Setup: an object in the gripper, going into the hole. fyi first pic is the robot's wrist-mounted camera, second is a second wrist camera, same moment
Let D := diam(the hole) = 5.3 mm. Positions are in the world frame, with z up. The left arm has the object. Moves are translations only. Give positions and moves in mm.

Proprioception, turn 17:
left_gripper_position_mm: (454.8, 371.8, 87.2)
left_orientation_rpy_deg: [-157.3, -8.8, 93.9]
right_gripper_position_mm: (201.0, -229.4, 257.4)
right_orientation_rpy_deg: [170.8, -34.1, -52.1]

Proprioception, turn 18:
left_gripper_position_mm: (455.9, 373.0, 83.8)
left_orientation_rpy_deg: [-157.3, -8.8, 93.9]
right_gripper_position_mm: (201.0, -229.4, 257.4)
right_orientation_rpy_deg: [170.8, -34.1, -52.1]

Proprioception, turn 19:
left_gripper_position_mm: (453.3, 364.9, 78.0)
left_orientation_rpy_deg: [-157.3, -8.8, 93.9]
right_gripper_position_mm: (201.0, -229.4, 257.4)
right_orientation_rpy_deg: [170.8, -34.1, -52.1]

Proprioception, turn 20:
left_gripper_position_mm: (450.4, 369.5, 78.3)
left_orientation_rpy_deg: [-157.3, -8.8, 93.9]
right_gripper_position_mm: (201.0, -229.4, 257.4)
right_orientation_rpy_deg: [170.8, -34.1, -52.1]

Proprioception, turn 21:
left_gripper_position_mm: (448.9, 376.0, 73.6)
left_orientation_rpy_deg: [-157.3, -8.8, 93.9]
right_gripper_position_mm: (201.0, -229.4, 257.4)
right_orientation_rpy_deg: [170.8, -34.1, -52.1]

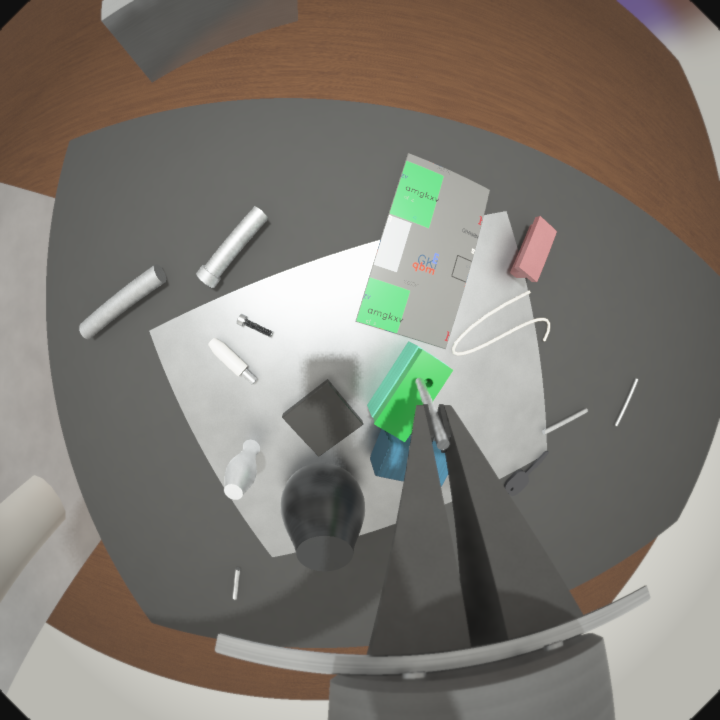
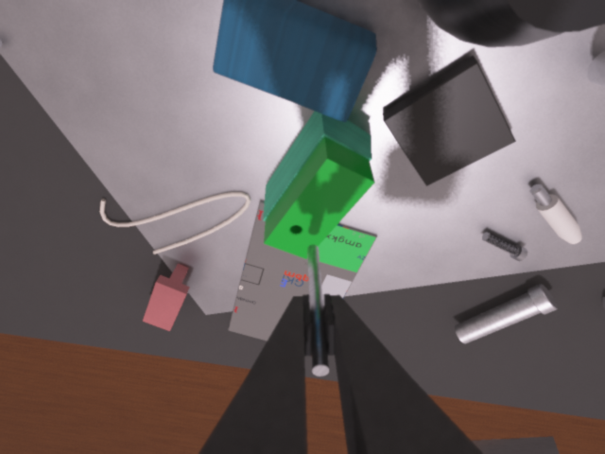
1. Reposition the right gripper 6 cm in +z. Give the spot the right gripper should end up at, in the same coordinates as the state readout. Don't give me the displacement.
(201.0, -229.4, 317.4)
